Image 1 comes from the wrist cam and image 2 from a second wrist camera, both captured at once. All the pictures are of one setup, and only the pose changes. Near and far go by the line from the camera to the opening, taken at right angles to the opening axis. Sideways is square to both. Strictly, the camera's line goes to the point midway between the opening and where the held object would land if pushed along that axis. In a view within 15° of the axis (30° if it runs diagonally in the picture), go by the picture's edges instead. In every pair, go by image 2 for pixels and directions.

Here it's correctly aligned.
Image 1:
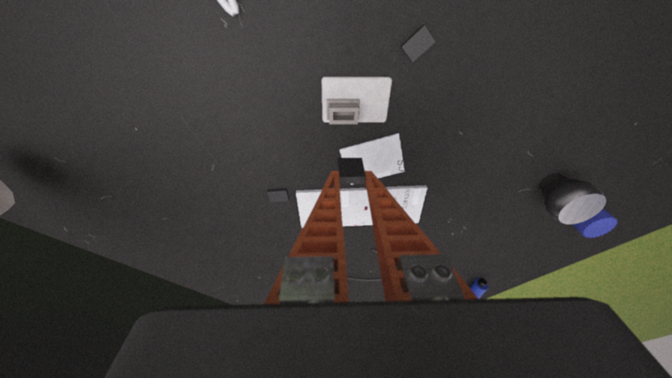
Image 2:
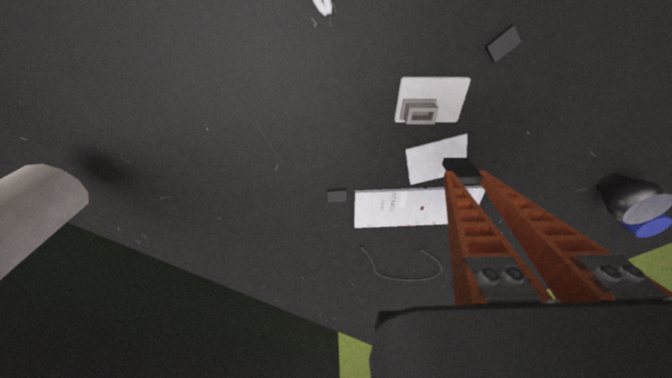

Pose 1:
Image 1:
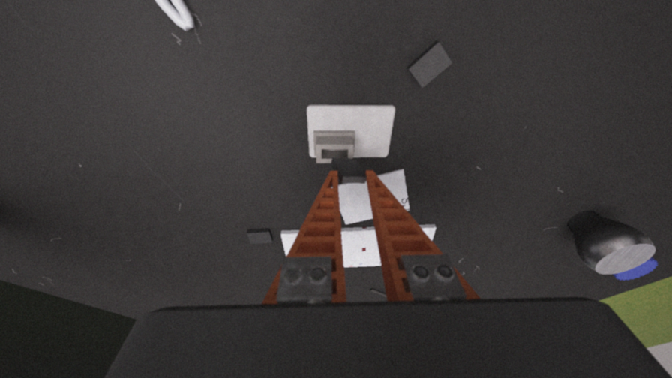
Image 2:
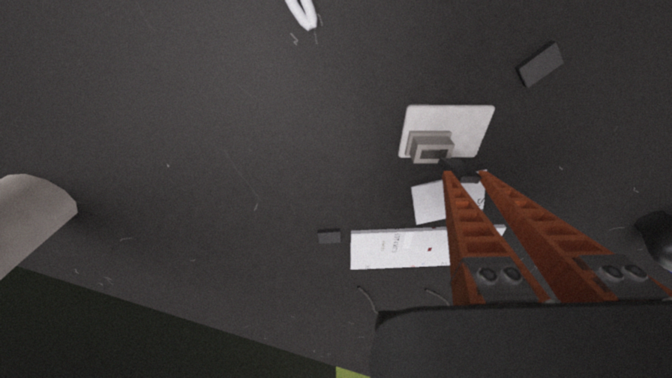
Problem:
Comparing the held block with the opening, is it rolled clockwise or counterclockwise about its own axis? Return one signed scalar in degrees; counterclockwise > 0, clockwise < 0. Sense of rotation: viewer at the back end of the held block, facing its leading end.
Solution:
-13

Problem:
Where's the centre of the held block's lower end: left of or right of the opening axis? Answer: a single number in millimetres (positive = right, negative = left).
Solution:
4

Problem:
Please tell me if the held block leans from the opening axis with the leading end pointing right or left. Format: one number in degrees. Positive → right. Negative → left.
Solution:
-13
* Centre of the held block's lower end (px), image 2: (447, 161)
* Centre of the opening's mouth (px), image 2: (433, 154)

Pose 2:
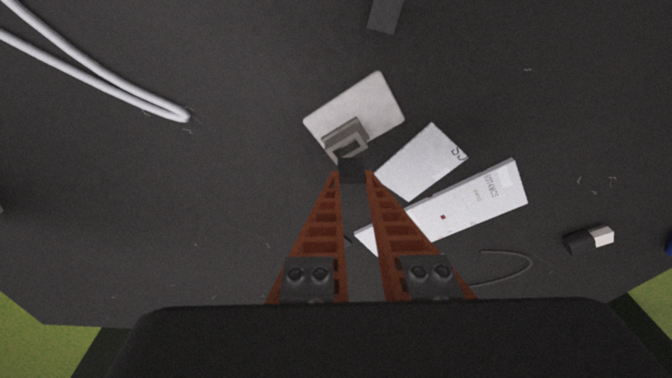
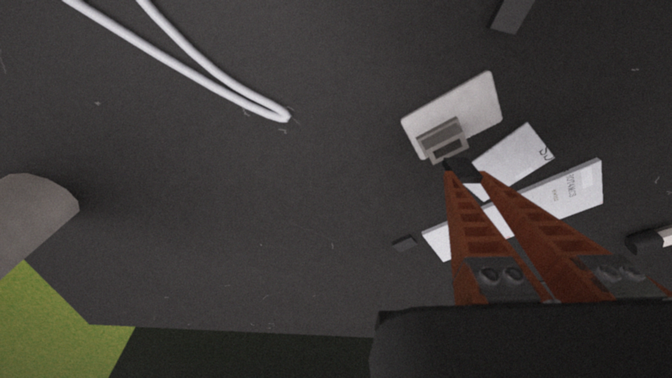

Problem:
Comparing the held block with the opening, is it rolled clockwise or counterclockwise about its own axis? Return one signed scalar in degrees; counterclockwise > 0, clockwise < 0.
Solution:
-34

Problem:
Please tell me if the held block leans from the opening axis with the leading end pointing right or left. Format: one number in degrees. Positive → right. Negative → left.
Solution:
-1

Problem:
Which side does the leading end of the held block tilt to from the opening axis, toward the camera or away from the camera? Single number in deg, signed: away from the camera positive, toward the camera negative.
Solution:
1
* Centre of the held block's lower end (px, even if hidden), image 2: (454, 160)
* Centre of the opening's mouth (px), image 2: (447, 149)

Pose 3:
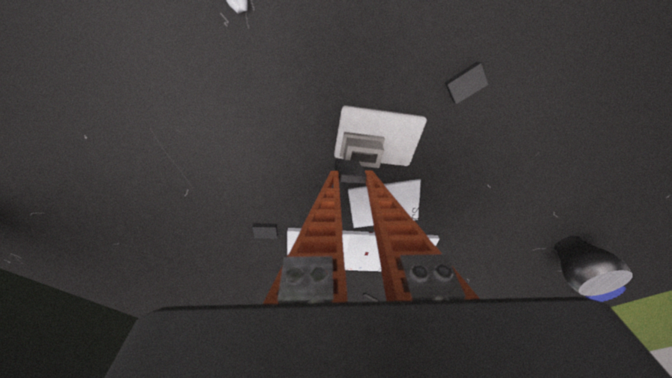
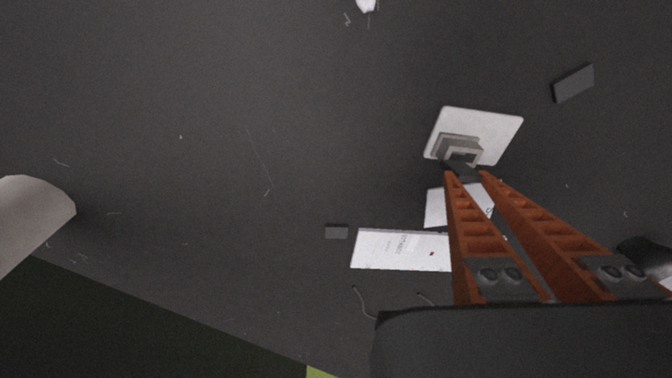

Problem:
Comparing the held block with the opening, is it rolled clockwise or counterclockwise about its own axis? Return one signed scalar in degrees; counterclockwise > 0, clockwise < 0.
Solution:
0

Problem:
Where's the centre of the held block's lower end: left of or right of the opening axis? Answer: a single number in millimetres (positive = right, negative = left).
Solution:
-8

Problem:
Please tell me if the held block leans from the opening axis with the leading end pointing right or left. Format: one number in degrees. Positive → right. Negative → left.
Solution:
-11

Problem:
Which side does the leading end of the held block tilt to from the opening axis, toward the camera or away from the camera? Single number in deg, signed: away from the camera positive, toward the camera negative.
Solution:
1
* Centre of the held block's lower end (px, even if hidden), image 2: (450, 163)
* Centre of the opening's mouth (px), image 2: (462, 157)

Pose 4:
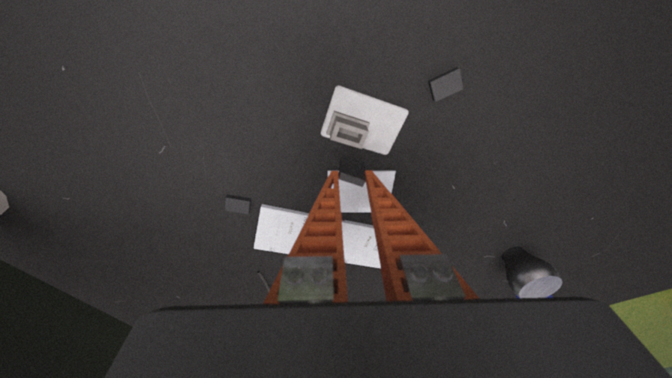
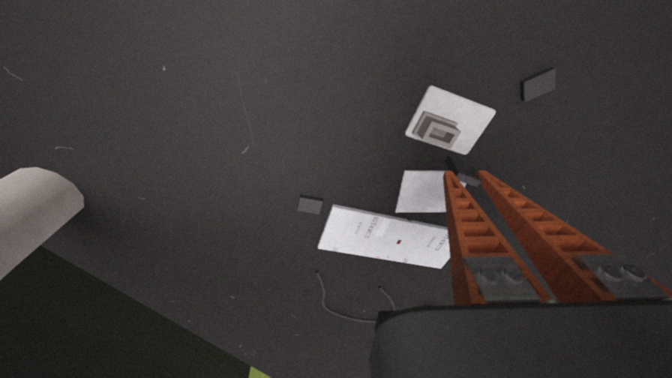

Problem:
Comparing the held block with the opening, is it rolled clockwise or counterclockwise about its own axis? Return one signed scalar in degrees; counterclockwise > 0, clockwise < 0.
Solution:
-1

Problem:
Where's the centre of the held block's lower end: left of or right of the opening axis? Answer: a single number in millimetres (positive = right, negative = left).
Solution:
-4

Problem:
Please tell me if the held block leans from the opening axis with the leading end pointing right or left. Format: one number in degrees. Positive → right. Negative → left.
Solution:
6
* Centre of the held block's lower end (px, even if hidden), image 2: (456, 161)
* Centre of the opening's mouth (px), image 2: (441, 135)

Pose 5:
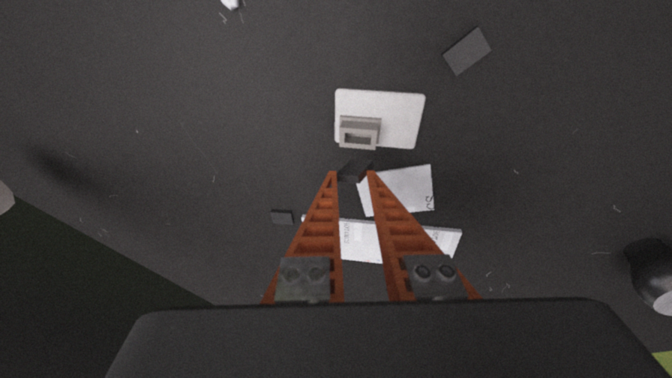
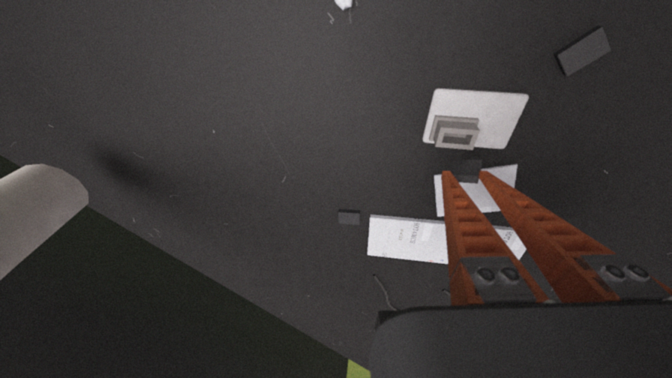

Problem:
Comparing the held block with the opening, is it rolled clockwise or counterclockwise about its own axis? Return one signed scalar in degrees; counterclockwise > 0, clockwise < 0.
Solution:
16

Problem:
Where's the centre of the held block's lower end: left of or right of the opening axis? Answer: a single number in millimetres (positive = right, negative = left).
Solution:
0

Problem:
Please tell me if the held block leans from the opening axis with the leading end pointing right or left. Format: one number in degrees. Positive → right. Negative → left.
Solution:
16

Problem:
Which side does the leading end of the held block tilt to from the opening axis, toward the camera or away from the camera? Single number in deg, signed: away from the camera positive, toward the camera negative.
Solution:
14
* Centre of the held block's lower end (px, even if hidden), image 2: (468, 162)
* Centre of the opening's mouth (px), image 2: (457, 138)
